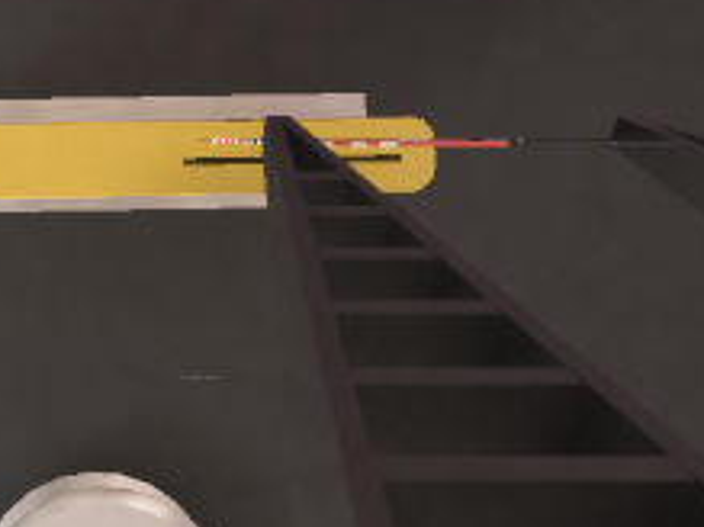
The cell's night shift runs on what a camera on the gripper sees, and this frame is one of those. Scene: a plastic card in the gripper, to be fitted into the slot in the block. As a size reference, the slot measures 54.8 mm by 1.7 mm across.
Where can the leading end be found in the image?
[309, 139]

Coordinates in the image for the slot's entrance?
[292, 159]

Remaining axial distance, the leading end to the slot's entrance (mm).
9 mm

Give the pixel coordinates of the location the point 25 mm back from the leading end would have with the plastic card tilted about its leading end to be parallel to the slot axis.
[354, 140]

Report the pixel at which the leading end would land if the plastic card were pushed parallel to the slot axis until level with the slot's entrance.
[295, 139]

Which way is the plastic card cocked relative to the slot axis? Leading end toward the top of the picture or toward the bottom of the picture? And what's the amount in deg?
0 degrees

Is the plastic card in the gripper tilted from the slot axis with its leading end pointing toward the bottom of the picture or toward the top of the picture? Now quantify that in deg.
0 degrees

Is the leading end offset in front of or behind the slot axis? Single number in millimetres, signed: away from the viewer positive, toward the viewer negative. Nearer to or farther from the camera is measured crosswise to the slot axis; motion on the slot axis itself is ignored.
1

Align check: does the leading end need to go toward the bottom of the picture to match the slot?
Yes

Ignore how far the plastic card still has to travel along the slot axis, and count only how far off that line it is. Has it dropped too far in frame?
No

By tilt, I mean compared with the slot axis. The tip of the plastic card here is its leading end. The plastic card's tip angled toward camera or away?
away

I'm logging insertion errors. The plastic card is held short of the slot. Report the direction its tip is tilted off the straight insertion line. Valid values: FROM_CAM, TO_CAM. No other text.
FROM_CAM

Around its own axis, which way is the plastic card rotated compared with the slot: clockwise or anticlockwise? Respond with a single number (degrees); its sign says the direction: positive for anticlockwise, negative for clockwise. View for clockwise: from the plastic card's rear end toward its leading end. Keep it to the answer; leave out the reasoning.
-1

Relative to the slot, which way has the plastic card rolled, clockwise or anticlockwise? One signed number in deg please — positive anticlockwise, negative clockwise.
-1
